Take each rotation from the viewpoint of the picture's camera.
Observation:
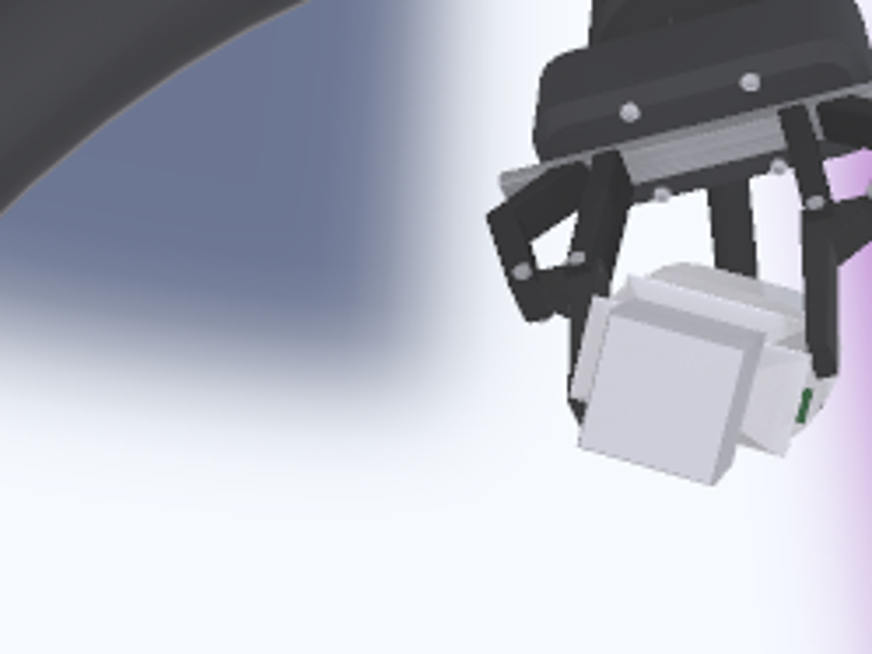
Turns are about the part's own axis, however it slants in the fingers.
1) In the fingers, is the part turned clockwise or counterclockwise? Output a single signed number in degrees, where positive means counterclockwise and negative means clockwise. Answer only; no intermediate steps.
-27.5
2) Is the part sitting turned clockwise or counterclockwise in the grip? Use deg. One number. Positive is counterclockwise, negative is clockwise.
-27.5
